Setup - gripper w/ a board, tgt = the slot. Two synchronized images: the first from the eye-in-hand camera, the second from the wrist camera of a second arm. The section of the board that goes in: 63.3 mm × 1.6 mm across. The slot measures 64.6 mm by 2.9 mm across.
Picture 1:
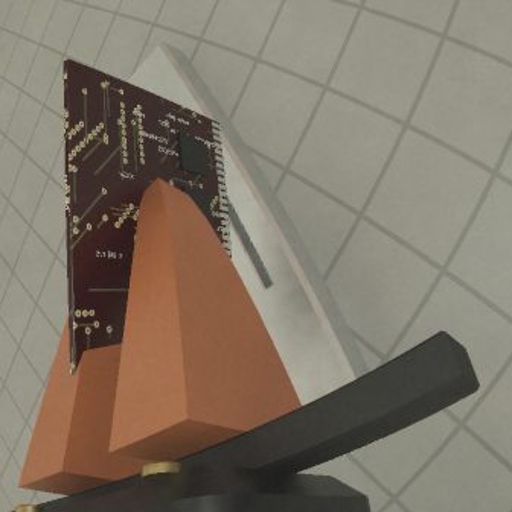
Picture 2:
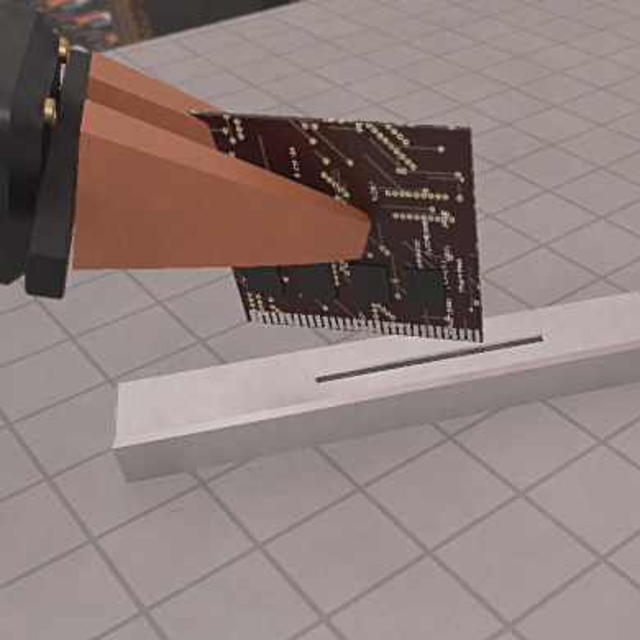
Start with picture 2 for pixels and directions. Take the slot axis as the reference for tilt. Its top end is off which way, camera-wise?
Toward the camera.

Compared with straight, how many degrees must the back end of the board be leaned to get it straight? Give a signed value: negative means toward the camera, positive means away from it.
+2°

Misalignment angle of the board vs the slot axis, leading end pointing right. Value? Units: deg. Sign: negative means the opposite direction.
0

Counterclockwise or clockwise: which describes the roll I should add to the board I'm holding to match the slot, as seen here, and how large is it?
Counterclockwise, 26°.

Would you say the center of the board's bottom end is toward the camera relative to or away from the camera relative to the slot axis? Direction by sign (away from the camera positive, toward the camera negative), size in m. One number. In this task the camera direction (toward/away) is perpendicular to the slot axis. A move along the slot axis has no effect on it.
-0.006

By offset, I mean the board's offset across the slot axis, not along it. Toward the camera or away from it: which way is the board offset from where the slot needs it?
Toward

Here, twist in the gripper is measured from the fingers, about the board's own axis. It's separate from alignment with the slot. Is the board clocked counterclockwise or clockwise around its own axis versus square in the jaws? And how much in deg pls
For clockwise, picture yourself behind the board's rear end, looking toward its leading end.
Clockwise, 26°
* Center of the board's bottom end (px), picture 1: (227,232)
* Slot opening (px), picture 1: (222,197)
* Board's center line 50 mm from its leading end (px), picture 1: (88,210)
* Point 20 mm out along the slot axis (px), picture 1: (181,188)
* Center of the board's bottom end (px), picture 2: (364,330)
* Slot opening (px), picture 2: (432,357)
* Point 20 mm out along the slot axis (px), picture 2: (425,295)
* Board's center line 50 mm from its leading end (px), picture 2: (330,144)
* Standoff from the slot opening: 0.015 m
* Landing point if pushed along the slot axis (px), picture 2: (372,377)
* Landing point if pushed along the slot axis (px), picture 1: (256,236)

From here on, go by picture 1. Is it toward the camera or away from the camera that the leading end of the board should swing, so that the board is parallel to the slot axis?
Toward

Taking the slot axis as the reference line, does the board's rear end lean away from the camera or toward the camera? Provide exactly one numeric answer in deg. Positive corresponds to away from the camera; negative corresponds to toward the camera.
-2
